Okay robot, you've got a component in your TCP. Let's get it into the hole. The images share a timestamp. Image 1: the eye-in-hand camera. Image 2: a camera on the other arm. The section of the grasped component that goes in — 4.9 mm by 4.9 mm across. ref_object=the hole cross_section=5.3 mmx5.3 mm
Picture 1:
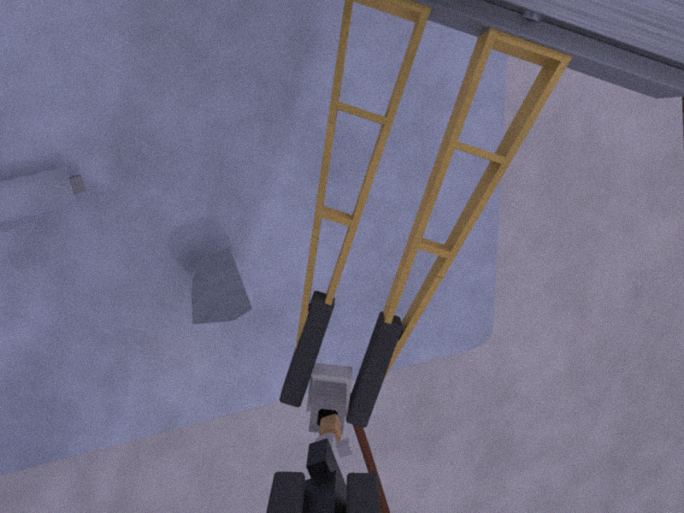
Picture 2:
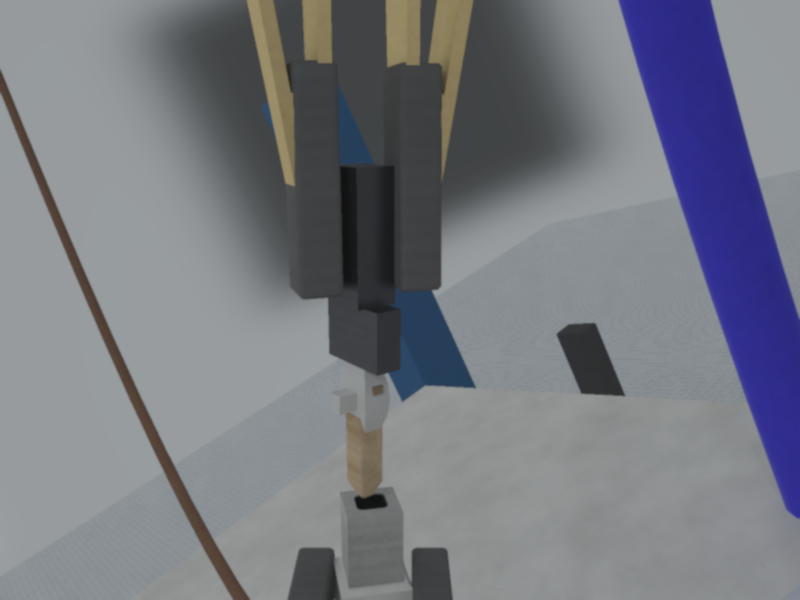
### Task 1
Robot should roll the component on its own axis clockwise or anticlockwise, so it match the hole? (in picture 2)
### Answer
clockwise
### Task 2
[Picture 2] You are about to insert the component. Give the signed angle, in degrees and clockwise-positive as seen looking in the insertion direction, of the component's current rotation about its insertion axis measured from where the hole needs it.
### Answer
-26°
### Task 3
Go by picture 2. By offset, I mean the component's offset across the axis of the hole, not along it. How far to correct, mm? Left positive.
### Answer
-1.0 mm
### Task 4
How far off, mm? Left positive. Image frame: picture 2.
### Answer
1.0 mm
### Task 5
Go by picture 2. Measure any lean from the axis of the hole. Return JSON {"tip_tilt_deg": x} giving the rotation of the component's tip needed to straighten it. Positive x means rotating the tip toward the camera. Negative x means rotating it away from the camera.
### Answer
{"tip_tilt_deg": 2}
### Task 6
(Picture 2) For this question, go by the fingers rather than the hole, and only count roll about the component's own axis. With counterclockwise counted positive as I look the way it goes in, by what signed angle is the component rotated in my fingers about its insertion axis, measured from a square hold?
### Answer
20°
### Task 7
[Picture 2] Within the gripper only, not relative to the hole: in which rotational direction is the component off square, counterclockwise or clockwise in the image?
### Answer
Counterclockwise
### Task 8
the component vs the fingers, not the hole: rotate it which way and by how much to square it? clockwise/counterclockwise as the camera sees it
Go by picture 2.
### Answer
clockwise, 20°
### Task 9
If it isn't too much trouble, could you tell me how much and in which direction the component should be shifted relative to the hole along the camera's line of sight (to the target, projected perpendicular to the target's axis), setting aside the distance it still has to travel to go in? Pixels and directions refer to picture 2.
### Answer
1.2 mm away from the camera
